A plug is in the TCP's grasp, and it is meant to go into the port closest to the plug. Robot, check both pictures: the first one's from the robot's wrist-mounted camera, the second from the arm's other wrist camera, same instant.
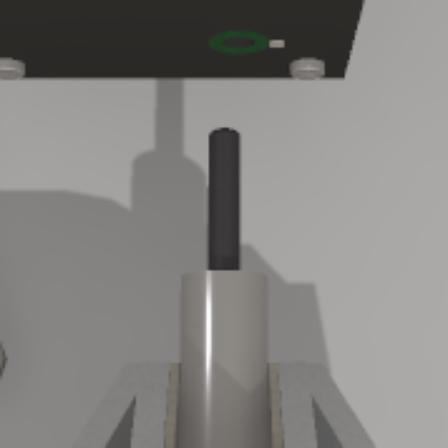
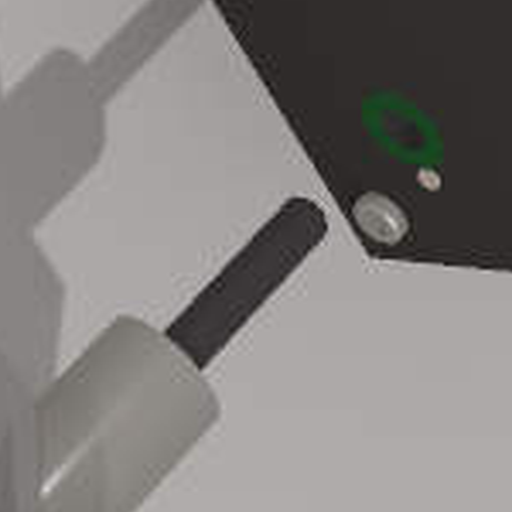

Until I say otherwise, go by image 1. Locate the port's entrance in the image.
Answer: x=238, y=42
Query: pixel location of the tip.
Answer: x=224, y=130
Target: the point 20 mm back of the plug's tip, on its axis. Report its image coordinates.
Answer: x=224, y=293
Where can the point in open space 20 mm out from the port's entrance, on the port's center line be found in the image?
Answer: x=239, y=192
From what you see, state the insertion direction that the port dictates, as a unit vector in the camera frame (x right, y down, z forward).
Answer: [0.00, -0.91, 0.42]
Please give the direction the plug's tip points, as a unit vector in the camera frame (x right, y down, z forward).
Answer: [0.00, -0.93, 0.37]
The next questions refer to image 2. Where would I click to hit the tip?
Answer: x=312, y=211
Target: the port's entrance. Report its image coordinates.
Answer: x=402, y=130
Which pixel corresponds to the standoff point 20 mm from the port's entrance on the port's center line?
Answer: x=260, y=296
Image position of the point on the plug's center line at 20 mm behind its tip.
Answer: x=147, y=388
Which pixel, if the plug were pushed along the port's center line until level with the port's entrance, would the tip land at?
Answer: x=397, y=113
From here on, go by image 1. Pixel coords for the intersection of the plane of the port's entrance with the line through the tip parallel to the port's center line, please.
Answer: x=224, y=40
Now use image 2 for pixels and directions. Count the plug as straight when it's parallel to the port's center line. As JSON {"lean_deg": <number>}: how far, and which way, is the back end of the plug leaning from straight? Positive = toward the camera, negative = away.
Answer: {"lean_deg": -3}
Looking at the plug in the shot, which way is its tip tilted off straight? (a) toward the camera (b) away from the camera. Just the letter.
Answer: a
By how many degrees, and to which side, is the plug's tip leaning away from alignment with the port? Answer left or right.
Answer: 2 degrees, right
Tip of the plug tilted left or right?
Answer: Right
